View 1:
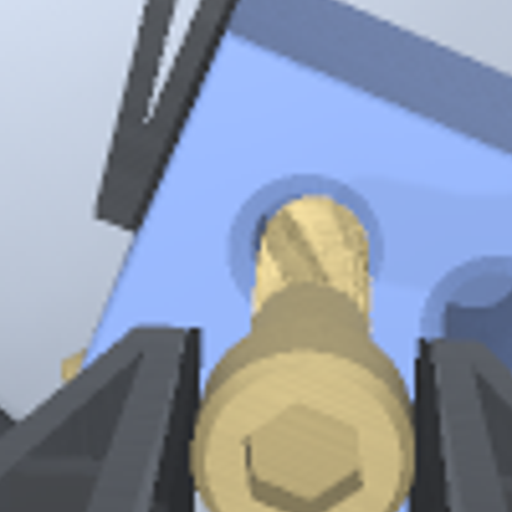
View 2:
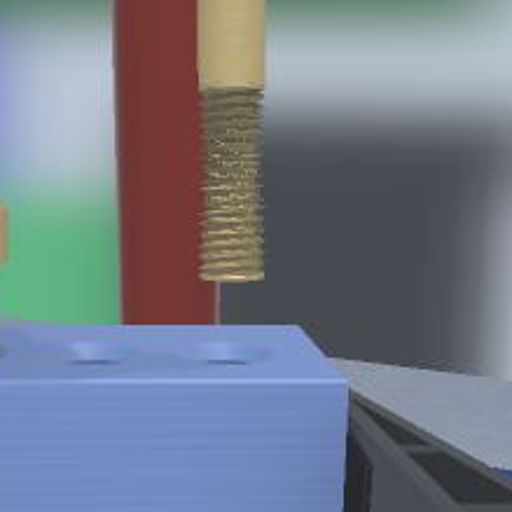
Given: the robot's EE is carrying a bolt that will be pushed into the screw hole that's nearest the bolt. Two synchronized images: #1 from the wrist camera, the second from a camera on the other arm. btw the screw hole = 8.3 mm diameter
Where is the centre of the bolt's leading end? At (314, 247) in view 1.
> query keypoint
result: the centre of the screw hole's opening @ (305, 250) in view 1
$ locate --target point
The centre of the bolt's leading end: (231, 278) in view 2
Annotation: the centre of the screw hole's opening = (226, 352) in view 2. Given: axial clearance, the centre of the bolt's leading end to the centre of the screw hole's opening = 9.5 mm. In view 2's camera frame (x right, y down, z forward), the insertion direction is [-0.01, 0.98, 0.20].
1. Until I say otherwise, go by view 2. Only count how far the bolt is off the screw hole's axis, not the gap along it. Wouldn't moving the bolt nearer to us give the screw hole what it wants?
No

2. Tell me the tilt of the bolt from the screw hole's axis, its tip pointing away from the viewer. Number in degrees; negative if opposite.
-4

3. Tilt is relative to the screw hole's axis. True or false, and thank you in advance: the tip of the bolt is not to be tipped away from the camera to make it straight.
False

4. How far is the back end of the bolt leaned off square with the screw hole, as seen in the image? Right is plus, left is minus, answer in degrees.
-2°

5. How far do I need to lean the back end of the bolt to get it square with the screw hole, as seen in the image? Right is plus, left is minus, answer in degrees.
2°
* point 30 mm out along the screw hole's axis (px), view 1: (303, 342)
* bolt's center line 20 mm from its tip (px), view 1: (310, 330)
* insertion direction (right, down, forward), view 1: [-0.08, -0.18, 0.98]
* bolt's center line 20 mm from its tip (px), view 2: (231, 106)
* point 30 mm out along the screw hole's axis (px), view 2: (232, 101)
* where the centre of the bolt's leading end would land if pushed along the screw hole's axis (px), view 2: (229, 357)
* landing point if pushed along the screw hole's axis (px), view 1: (315, 223)
